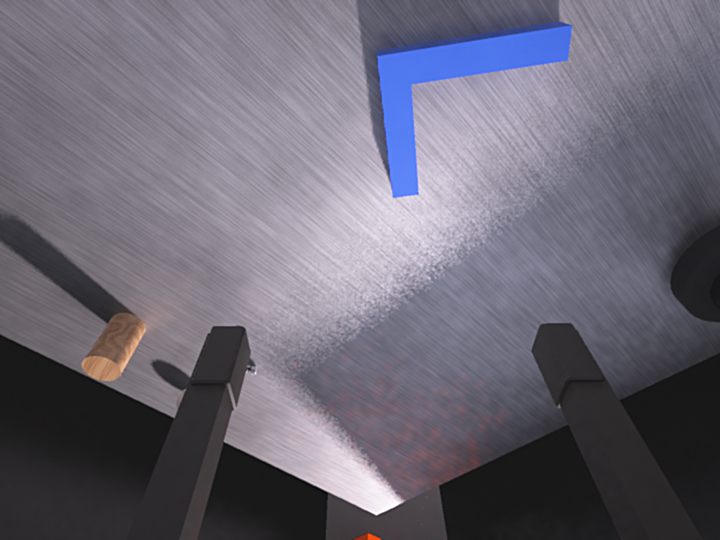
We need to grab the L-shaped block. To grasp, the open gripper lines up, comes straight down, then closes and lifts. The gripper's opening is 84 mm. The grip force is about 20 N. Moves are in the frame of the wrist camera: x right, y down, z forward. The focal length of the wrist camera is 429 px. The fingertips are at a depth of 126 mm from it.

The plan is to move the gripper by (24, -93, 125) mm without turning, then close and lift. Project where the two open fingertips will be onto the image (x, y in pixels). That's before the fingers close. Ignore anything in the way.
(344, 146) and (488, 145)

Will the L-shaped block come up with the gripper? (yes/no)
no

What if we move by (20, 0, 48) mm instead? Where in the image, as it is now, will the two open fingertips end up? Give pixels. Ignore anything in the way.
(330, 320) and (536, 318)

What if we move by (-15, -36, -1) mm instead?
(196, 216) and (485, 214)

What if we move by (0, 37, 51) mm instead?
(281, 409) and (484, 408)

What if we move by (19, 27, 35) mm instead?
(324, 397) and (548, 395)
